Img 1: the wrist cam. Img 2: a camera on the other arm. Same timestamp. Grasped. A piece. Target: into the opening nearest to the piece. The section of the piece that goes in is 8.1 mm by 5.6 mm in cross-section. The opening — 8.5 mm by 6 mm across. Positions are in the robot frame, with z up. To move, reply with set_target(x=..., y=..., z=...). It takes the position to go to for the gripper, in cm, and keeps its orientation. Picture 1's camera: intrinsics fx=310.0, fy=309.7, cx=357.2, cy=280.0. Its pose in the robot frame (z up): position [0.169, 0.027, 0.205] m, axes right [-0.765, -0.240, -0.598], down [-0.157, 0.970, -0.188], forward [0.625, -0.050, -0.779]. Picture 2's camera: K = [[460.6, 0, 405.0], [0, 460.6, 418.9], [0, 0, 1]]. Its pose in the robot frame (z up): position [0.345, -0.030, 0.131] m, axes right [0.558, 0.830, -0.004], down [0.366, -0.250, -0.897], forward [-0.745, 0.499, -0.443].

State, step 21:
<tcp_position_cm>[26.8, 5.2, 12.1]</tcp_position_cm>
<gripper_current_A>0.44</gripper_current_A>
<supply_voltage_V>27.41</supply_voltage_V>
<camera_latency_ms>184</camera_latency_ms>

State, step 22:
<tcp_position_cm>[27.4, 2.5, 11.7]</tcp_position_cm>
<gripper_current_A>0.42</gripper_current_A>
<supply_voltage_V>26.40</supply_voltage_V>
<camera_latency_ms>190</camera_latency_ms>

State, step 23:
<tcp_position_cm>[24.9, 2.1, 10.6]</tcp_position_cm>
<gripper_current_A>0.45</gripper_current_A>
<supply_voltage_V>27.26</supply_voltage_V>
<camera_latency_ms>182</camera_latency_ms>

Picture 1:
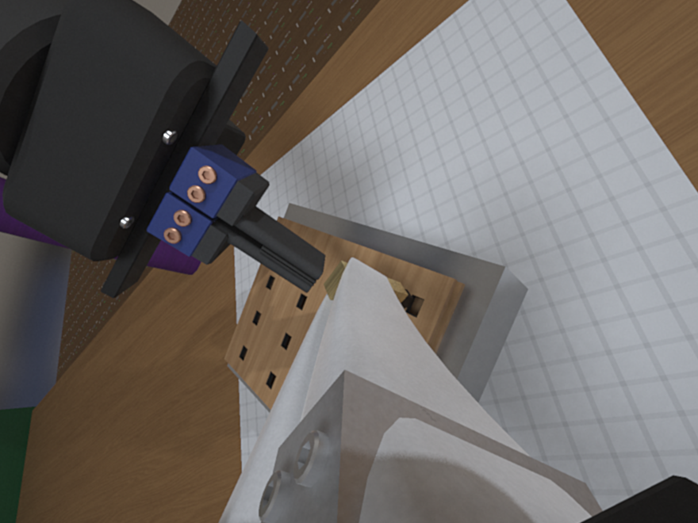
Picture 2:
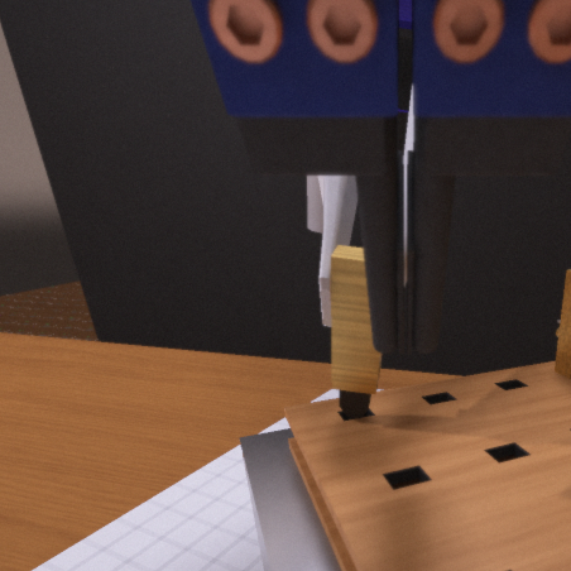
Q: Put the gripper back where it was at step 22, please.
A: set_target(x=27.4, y=2.5, z=11.7)
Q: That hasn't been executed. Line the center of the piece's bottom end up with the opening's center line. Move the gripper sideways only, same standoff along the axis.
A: set_target(x=24.7, y=2.3, z=10.6)
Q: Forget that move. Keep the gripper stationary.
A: set_target(x=24.9, y=2.1, z=10.6)
